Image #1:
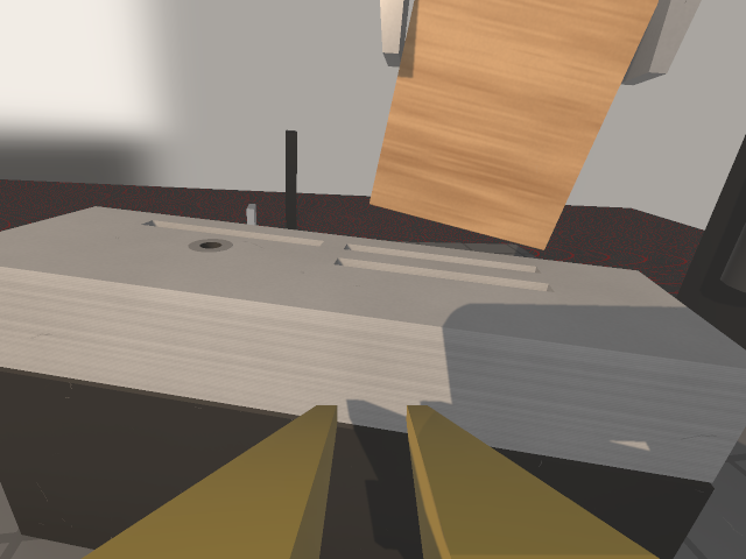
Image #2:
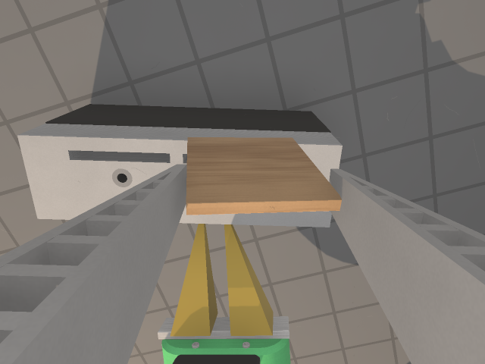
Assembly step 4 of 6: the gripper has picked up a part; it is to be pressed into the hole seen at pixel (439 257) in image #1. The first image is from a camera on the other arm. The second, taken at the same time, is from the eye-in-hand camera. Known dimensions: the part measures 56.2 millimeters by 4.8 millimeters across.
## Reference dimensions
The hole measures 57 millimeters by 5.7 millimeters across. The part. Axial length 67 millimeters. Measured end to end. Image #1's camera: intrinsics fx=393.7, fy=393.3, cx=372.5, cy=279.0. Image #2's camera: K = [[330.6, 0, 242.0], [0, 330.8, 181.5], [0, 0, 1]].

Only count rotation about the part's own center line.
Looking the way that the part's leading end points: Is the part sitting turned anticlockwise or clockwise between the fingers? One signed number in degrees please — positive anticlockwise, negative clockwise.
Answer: -1
